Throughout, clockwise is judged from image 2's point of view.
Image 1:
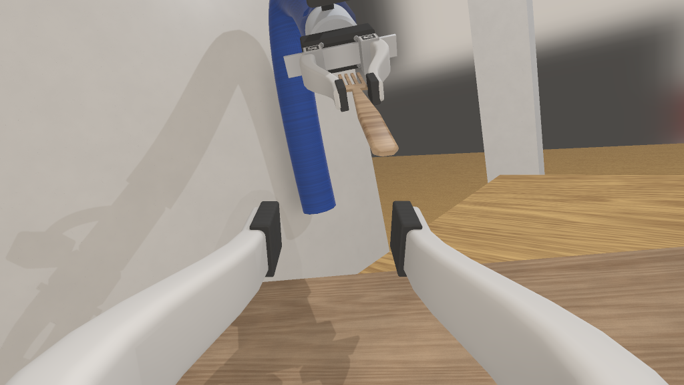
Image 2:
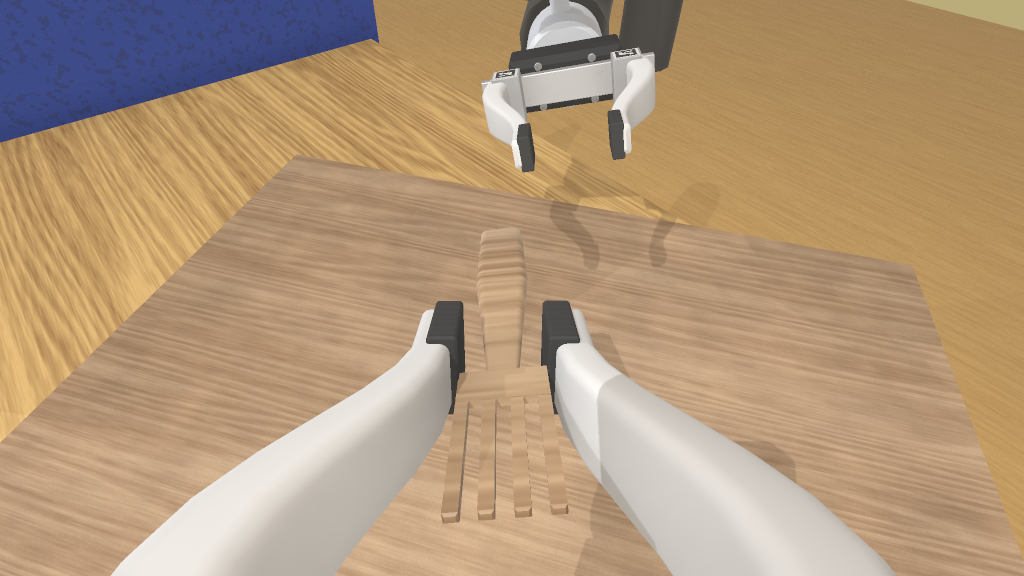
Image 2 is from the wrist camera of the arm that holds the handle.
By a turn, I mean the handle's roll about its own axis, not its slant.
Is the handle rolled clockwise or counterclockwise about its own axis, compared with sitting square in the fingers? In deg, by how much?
5° counterclockwise
